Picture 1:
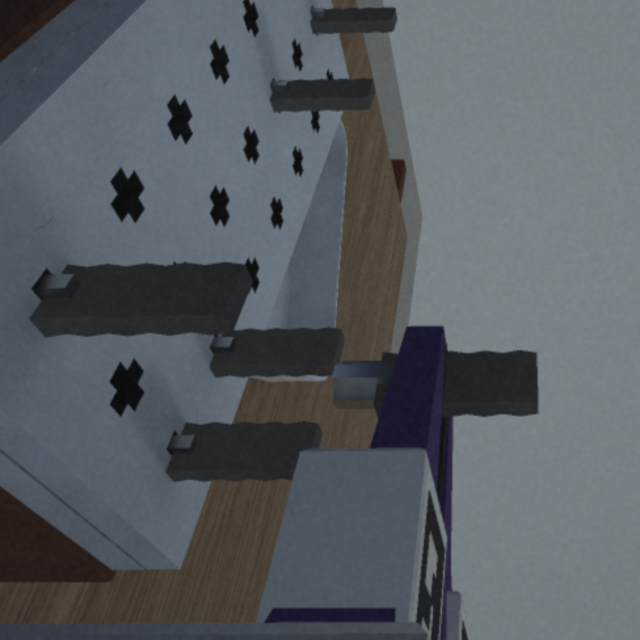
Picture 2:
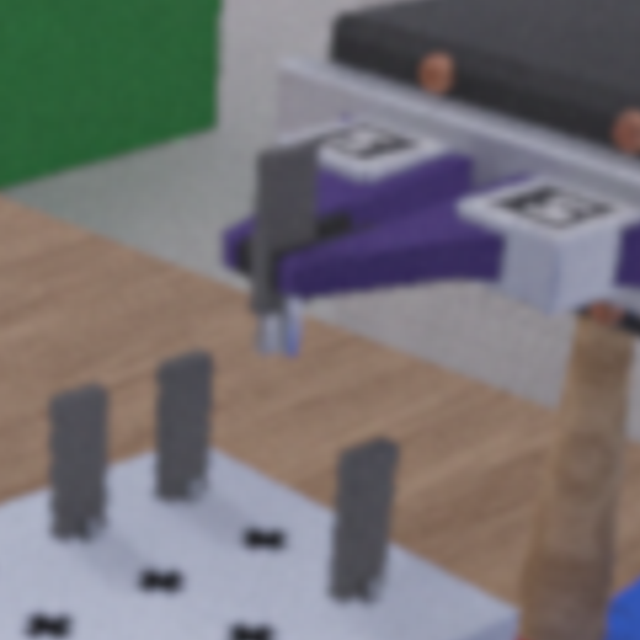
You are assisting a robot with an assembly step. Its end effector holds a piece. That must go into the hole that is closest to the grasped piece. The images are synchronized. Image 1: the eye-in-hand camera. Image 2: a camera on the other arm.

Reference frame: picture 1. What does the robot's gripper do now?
It's lined up and straight, so guide it straight in.
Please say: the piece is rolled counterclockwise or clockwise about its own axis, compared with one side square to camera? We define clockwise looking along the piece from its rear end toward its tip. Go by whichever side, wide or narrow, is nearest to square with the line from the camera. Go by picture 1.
clockwise
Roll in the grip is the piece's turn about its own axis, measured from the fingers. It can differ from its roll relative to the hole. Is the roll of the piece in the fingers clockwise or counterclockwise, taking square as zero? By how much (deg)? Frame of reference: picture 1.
0 degrees
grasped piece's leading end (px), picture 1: [338, 384]
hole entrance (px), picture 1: [127, 387]
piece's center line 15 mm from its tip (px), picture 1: [452, 383]
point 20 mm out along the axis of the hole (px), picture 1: [277, 385]
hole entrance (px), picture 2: [264, 539]
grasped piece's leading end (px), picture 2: [276, 347]
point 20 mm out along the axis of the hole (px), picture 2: [273, 405]
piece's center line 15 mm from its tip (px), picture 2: [283, 235]
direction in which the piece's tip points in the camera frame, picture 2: [-0.01, 0.85, 0.53]
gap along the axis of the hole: 28.1 mm
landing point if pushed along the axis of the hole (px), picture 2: [264, 539]
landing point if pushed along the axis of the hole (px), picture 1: [127, 387]
